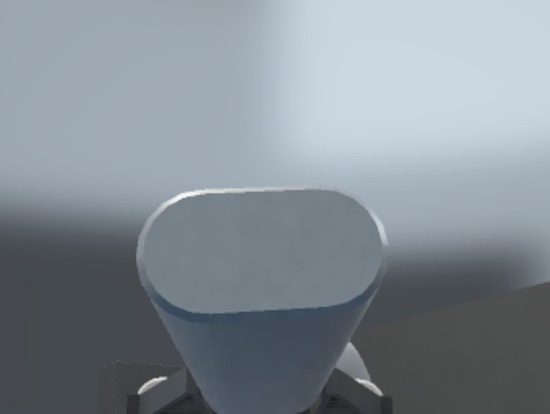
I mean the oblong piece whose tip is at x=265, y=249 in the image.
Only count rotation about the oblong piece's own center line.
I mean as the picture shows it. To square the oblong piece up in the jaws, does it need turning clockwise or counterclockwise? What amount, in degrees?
4.9° clockwise

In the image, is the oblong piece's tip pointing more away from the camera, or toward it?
toward
